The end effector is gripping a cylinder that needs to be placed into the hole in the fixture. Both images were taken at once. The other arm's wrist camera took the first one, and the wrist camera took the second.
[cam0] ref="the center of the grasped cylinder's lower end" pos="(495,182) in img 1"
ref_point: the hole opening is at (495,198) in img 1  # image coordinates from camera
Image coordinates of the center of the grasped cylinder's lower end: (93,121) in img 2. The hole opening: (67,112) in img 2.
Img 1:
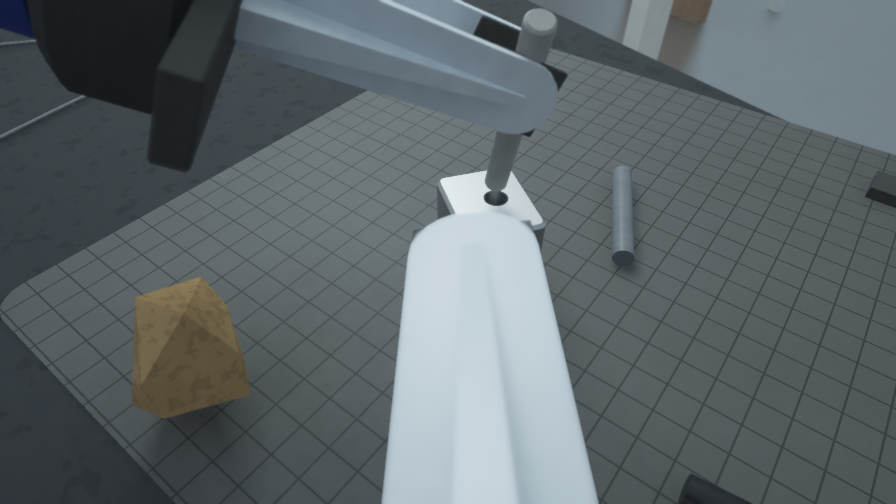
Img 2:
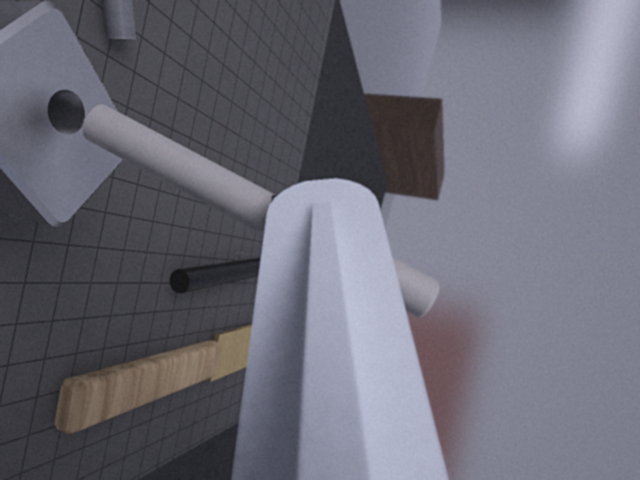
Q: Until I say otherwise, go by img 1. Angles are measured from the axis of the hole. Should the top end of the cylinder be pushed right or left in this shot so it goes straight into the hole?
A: Left.
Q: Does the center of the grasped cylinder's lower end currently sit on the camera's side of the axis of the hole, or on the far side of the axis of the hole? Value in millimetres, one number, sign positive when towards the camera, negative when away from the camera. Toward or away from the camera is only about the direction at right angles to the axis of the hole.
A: 1.0
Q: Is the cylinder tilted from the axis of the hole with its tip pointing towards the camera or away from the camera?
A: away
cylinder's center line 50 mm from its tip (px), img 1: (521,89)
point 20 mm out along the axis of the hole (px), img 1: (499,150)
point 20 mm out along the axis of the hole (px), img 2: (143,120)
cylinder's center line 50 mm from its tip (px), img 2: (315,239)
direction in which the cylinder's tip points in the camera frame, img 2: [-0.88, -0.47, 0.08]
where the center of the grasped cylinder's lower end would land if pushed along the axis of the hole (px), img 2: (66,118)
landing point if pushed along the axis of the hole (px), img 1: (494,199)
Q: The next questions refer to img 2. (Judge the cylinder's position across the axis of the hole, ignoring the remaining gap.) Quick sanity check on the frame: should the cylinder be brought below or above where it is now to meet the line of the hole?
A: Above
